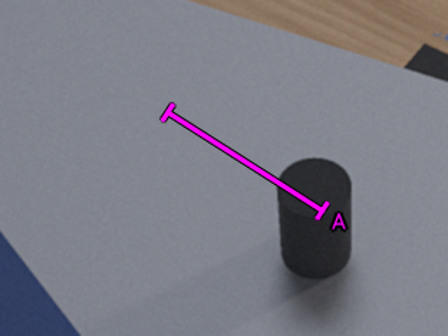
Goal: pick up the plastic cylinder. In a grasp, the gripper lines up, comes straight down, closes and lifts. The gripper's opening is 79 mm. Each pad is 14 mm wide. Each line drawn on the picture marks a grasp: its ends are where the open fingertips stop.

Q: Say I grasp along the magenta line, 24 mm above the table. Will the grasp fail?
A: Yes.
